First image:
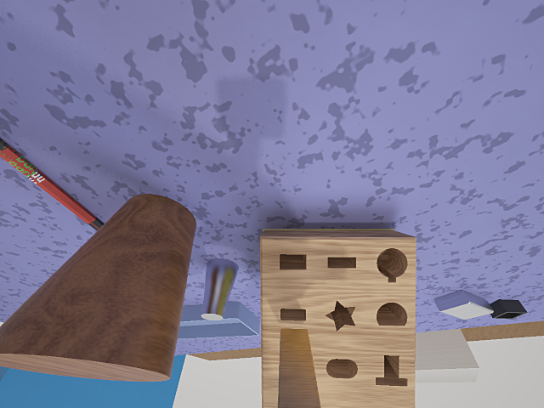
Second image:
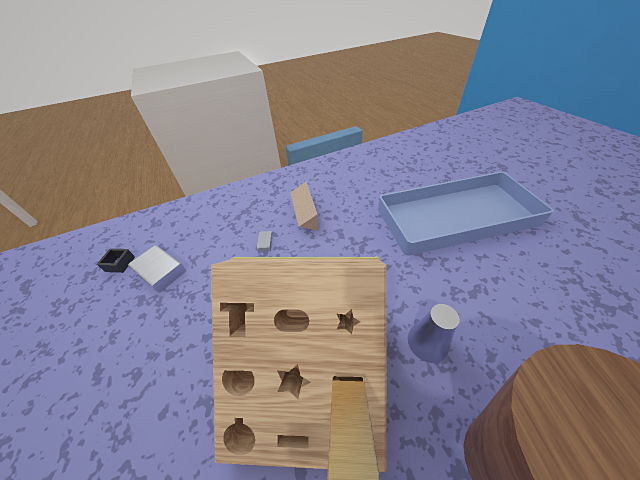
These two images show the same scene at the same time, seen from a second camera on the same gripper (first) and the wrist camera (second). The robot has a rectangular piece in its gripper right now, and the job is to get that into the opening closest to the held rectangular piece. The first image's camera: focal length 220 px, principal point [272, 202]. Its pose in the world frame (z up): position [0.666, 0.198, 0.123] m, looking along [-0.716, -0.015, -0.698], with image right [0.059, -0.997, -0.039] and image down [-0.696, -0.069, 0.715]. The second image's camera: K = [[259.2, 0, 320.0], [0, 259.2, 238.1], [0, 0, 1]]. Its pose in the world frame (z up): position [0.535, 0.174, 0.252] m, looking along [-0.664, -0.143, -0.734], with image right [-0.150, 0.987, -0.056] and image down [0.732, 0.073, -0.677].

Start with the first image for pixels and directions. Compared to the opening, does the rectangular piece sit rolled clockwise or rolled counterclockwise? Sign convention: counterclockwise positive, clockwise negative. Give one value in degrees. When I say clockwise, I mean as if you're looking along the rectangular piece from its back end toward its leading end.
0

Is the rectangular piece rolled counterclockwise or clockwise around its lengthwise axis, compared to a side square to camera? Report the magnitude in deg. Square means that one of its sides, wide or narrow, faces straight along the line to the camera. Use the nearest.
Clockwise, 3°

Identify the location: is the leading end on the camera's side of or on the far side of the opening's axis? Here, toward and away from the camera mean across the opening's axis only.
Far side
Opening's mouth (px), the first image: [293, 314]
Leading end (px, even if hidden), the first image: [294, 334]
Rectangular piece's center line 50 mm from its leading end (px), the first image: [298, 401]
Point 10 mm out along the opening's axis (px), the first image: [293, 322]
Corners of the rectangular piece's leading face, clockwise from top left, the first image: [281, 328], [306, 329], [306, 339], [281, 339]
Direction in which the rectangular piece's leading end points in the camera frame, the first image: [0.06, -0.02, 1.00]
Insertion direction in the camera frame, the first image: [0.06, -0.02, 1.00]
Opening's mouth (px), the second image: [347, 383]
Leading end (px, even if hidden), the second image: [348, 387]
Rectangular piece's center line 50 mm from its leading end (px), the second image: [352, 464]
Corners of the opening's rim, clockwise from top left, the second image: [332, 376], [363, 377], [363, 390], [332, 389]
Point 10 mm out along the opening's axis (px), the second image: [348, 393]
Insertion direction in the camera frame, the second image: [0.07, -0.03, 1.00]
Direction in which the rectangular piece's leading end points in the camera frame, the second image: [0.08, -0.03, 1.00]
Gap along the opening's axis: 14.1 mm
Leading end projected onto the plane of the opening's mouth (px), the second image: [347, 374]
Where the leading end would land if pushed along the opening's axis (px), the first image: [293, 322]
